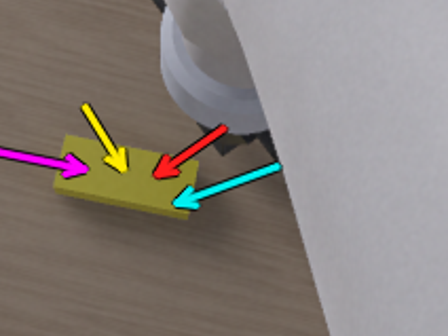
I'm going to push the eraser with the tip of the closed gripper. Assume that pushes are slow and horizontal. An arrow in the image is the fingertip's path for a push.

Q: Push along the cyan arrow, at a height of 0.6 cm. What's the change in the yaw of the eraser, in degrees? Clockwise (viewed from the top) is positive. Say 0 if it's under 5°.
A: 14
